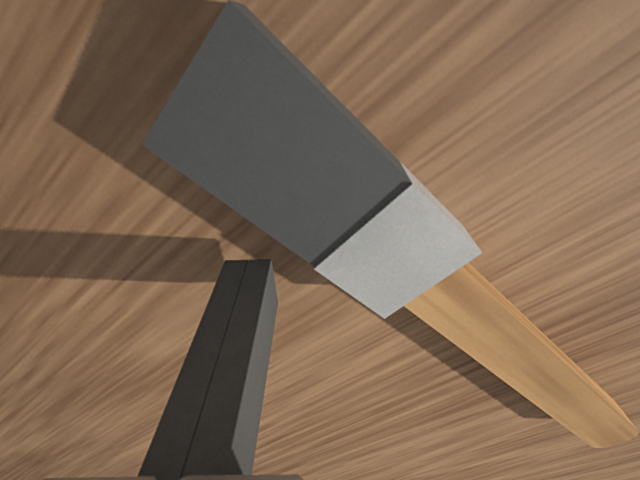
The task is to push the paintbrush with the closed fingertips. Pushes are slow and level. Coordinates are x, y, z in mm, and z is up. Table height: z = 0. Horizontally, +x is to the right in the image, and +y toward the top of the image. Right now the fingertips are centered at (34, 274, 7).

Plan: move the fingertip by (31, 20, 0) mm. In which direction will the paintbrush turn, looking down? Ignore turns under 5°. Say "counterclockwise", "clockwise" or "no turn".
clockwise

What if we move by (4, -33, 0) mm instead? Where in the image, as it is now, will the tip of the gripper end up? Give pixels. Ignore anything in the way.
(276, 355)

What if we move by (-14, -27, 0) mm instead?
(220, 344)

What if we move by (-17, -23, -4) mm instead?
(211, 326)
